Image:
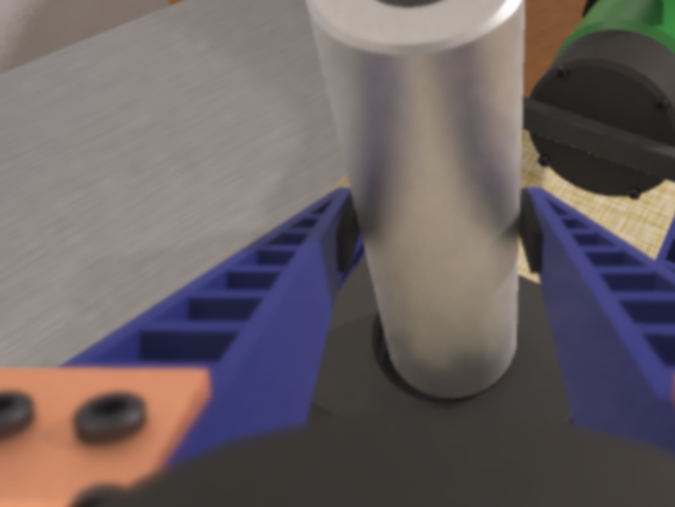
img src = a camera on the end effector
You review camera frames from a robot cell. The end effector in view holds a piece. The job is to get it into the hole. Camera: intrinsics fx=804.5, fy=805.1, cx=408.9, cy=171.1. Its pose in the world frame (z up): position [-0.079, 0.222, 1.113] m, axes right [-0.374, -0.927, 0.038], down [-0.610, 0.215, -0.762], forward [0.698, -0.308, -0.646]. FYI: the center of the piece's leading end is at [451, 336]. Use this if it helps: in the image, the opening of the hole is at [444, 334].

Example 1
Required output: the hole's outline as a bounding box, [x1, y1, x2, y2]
[378, 278, 510, 396]
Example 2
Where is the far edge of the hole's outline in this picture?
[443, 278]
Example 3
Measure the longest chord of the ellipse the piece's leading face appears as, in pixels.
128
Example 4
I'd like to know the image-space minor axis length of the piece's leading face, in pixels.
115
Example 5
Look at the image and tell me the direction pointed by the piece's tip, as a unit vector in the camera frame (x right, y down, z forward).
[0.09, 0.64, 0.77]
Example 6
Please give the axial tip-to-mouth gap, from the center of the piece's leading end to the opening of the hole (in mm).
2.1
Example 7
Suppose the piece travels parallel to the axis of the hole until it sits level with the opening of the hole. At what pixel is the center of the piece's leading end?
[451, 341]
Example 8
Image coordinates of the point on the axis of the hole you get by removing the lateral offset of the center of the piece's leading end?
[444, 330]
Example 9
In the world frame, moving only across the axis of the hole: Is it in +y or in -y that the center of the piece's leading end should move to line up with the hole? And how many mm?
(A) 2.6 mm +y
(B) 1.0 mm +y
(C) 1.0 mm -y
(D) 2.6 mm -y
B
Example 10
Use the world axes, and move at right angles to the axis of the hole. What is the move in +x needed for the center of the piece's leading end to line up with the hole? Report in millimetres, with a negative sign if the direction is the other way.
2.3
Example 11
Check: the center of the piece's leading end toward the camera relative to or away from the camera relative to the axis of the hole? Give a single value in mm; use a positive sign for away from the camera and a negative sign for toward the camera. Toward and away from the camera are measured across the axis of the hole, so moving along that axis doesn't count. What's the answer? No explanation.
-1.8
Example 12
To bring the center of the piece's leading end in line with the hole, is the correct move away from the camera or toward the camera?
away
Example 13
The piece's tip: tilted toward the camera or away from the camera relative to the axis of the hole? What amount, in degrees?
1° away
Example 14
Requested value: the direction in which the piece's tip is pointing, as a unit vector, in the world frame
[0.11, -0.18, -0.98]
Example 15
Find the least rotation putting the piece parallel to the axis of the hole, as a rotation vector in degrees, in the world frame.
[3, 0, 0]
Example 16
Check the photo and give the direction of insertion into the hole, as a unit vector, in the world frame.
[0.11, -0.14, -0.98]
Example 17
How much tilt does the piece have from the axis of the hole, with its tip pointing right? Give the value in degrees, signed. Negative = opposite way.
2
